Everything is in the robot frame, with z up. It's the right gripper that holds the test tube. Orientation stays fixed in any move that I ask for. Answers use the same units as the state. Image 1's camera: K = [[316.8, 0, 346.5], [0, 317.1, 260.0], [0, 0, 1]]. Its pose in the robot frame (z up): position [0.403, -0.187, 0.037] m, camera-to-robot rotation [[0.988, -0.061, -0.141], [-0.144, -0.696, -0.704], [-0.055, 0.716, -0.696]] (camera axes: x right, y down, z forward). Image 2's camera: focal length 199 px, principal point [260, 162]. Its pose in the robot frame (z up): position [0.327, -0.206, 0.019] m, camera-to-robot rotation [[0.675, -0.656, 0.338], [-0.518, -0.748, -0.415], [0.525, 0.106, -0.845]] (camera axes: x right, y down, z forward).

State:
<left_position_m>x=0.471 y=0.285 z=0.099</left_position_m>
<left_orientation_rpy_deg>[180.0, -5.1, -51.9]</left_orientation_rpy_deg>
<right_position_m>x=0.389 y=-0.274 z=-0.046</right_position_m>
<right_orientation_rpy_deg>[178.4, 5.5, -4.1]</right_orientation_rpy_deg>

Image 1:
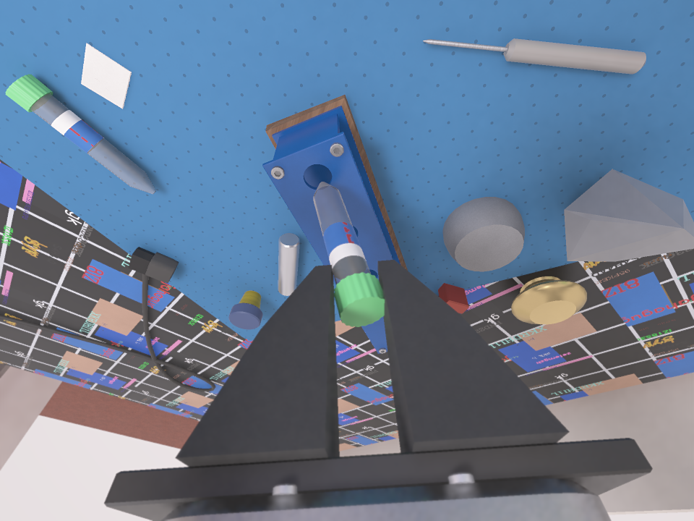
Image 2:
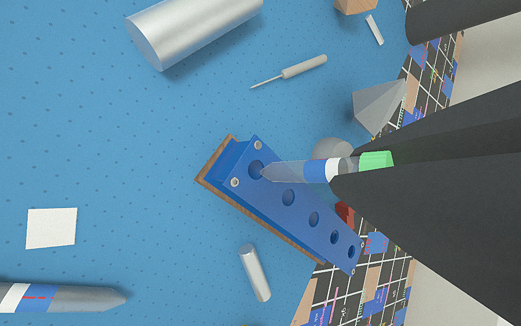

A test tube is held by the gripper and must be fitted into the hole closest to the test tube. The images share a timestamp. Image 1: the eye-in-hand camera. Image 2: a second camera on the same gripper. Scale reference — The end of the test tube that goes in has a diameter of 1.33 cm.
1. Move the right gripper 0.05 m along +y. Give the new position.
x=0.389 y=-0.224 z=-0.046
